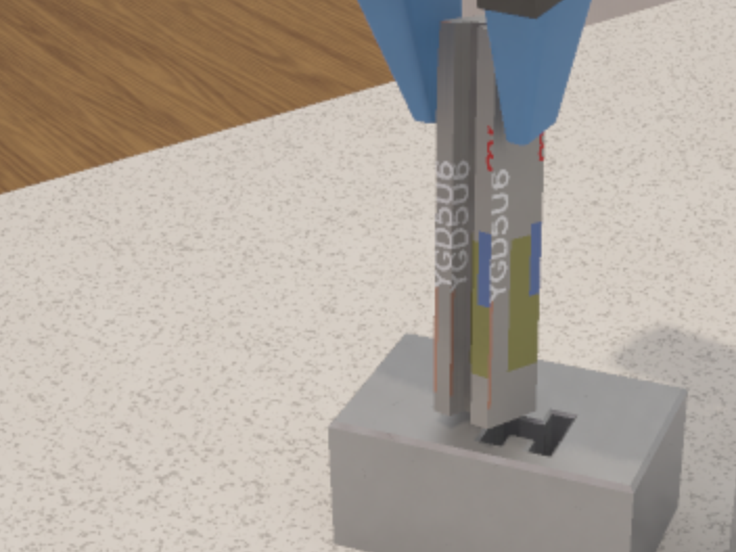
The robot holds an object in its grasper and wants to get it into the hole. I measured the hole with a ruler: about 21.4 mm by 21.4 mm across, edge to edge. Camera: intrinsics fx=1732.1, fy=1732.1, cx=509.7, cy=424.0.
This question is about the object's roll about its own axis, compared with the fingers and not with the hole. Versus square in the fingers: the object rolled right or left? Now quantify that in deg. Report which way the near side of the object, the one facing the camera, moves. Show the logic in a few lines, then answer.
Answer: Across its leading end, its midline runs from (458, 401) to (511, 420)
Square in the fingers, that would run from (454, 403) to (515, 418)
So it's rolled about 9° left
Answer: Left, 9°
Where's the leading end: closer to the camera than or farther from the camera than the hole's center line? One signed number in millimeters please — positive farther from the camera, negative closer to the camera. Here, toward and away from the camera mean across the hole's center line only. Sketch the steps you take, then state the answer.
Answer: Leading end at (484, 410), hole at (526, 427)
Gap along the axis ≈ 3.3 mm
Pushed straight in, it lands at (484, 420)
Its miss has a component of 6.5 px farther from the camera
Scale that way ≈ 1.92 px/mm
Offset = 6.5 / 1.92 = 3.4 mm
Answer: +3.4
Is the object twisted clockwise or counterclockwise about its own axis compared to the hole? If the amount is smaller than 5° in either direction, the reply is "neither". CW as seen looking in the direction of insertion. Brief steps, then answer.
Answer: Across its leading end, its midline runs from (458, 401) to (511, 420)
Matched to the hole, that would run from (451, 405) to (519, 415)
So it's rolled about 22° clockwise
Answer: Clockwise
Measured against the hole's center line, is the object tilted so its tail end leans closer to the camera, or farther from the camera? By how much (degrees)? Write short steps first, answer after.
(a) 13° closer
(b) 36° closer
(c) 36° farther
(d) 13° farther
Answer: Leading end at (484, 410)
50 mm back along its center line: (488, 241)
If it were straight, that would be at (485, 256)
The difference has a component of 18.6 px farther from the camera
At about 1.7 px/mm, that's 18.6 / 1.7 = 10.9 mm
Its tail end leans asin(10.9 / 50) = 13° that way, so its leading end points closer to the camera
Answer: d
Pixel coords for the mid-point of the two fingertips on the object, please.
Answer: (484, 122)
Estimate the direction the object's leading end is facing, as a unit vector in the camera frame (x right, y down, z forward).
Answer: [-0.03, 0.93, 0.36]
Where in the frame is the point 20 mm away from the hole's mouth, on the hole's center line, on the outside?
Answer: (528, 368)
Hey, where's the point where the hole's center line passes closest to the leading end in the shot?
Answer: (527, 417)
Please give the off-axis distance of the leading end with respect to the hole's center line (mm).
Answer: 12.6 mm
